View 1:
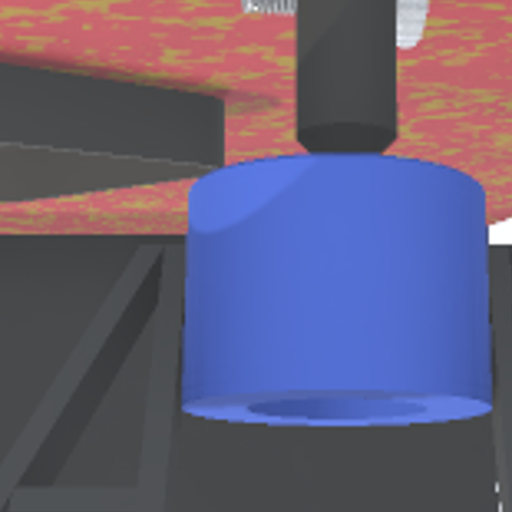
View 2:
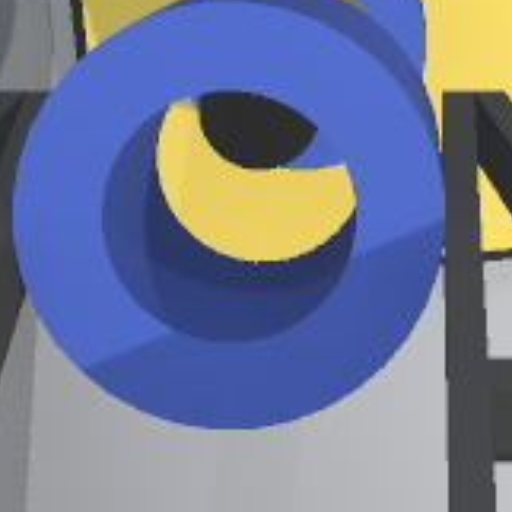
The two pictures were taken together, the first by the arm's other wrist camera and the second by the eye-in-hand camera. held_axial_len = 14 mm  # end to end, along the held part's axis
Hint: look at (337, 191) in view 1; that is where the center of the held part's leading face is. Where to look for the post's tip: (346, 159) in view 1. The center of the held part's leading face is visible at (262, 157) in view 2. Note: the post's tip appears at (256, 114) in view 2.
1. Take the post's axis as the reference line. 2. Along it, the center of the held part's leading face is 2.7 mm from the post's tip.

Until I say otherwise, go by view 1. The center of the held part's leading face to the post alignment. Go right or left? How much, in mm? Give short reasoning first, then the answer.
Leading end at (337, 191), post at (346, 159)
Gap along the axis ≈ 2.7 mm
Pushed straight on, it lands at (337, 151)
Its miss has a component of 9.2 px left
Scale that way ≈ 15.28 px/mm
Offset = 9.2 / 15.28 = 0.6 mm
Answer: right, 0.6 mm
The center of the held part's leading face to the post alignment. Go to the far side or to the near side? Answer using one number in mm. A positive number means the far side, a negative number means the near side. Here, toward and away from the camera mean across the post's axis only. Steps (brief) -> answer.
Leading end at (337, 191), post at (346, 159)
Gap along the axis ≈ 2.7 mm
Pushed straight on, it lands at (337, 151)
Its miss has a component of 7.9 px to the near side
Scale that way ≈ 4.13 px/mm
Offset = 7.9 / 4.13 = 1.9 mm
Answer: 1.9
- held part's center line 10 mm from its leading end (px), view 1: (336, 348)
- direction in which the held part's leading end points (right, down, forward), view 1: [0.00, -0.94, 0.34]
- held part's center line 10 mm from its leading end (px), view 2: (239, 199)
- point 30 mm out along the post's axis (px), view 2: (158, 253)
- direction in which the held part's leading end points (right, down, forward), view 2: [0.00, -0.05, 1.00]
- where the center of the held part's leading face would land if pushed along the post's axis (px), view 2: (267, 148)
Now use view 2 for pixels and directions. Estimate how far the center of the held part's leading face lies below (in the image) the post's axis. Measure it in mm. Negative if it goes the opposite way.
1.9
